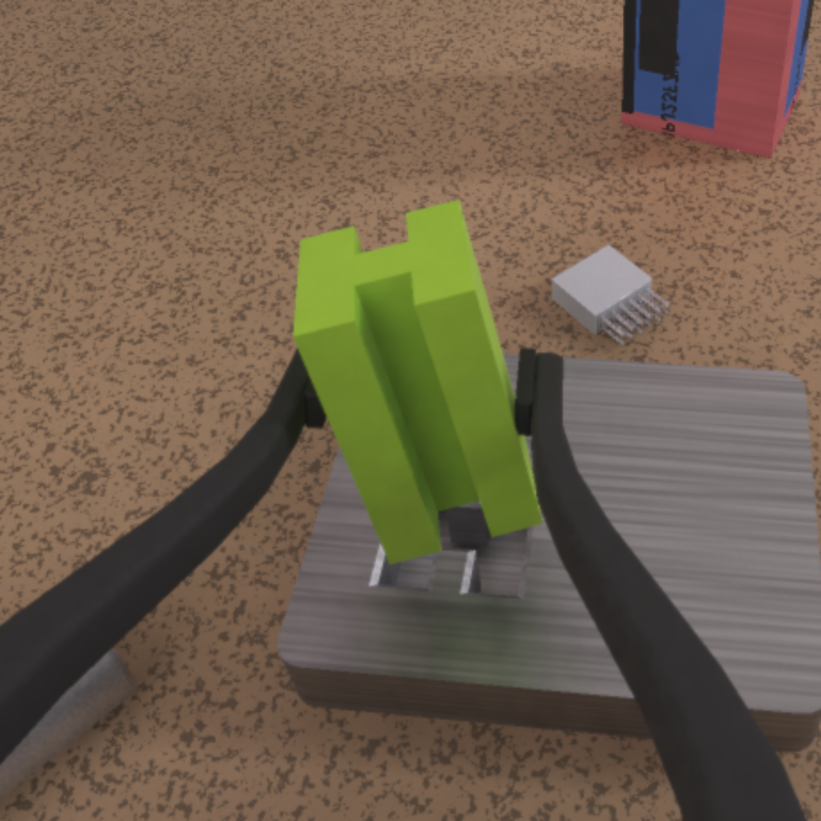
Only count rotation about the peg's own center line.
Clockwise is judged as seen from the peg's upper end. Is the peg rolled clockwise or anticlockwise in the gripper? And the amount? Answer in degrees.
anticlockwise, 11°

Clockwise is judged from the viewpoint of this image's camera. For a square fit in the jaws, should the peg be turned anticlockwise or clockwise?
clockwise

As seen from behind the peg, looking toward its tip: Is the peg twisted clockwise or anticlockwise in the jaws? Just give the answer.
anticlockwise

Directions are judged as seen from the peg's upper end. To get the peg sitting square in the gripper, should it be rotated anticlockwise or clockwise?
clockwise
